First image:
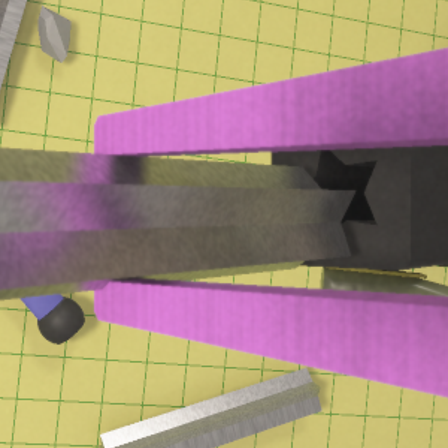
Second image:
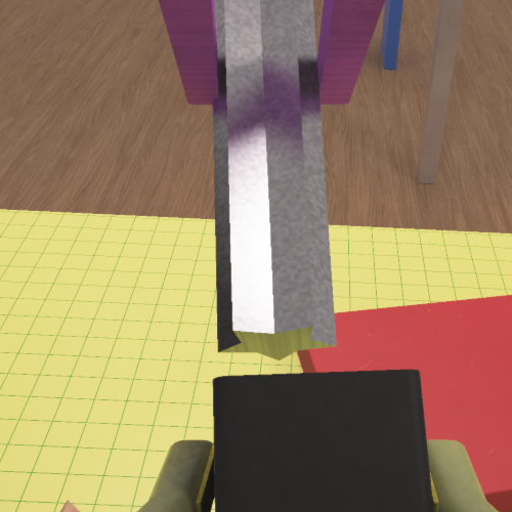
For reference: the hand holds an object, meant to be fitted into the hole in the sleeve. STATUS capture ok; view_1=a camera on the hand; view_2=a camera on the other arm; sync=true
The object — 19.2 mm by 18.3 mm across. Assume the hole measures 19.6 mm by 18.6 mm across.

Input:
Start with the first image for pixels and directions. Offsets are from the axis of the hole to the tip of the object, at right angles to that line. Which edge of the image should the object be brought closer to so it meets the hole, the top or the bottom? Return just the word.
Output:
top

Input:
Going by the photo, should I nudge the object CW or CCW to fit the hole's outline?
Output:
Nudge it 4.6° CCW.

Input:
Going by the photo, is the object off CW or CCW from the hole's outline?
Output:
It's off 4.6° CW.

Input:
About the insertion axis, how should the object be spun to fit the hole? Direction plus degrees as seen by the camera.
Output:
CCW 4.6°
